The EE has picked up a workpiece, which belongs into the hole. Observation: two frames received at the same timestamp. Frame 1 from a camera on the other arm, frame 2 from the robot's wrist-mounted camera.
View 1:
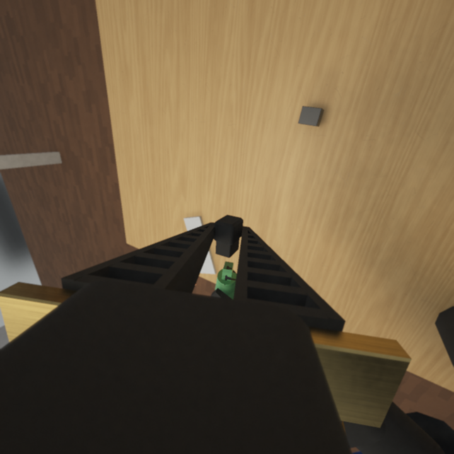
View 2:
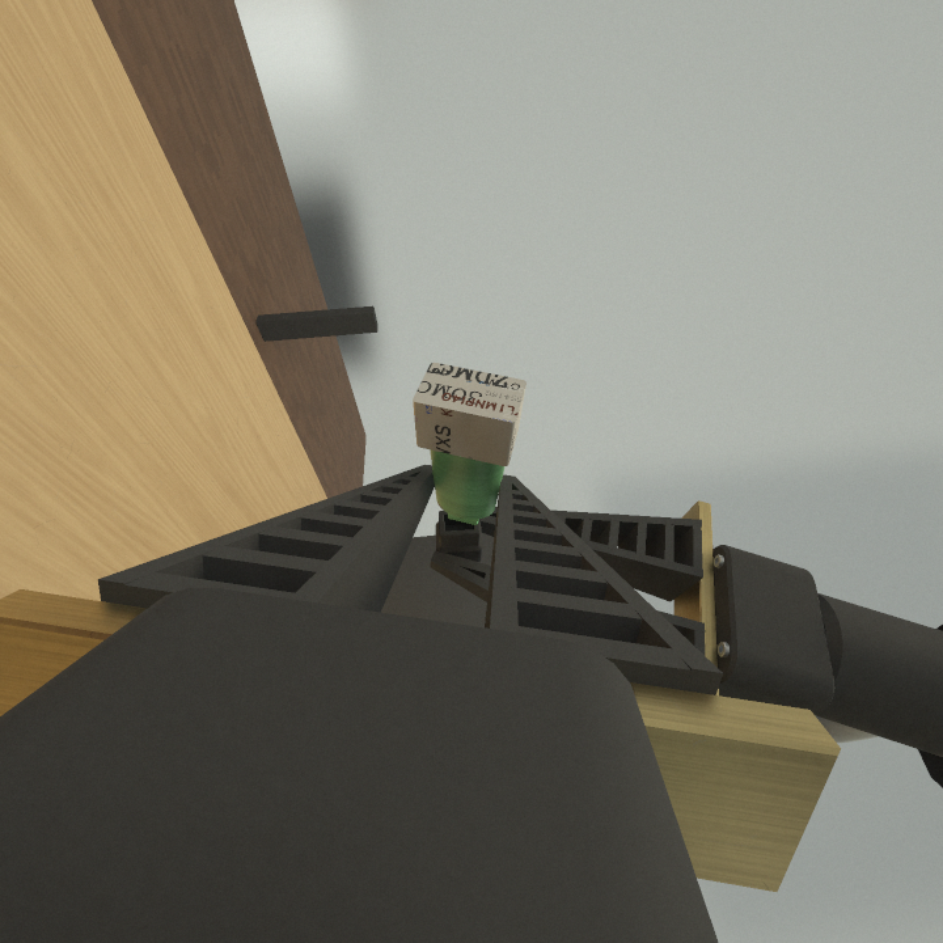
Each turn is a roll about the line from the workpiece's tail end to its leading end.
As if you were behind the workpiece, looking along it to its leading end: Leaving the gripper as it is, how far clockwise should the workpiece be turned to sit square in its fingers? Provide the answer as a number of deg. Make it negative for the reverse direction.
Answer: -7

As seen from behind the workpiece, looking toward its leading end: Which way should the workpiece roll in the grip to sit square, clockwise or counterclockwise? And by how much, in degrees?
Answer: 7° counterclockwise

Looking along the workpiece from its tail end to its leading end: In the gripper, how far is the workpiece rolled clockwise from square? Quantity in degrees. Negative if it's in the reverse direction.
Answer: 7
